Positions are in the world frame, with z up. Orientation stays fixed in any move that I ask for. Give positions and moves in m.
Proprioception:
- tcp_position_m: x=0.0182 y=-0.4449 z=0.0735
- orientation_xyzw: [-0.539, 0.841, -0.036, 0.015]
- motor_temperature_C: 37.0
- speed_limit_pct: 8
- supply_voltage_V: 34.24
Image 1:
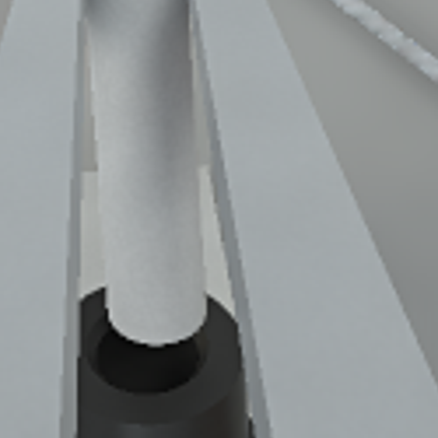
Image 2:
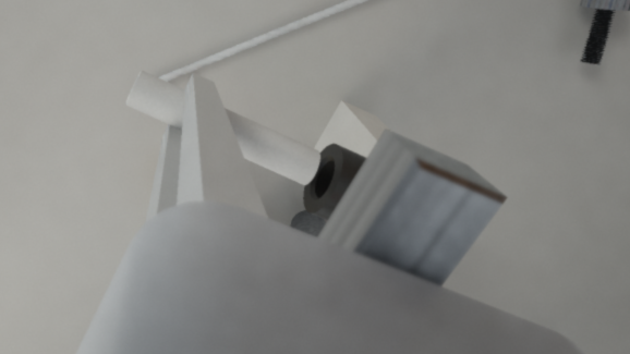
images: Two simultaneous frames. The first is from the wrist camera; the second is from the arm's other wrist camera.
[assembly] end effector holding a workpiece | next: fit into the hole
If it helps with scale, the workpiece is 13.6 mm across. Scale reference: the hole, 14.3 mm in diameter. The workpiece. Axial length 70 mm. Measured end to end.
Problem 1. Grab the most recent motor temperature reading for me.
37.0 C
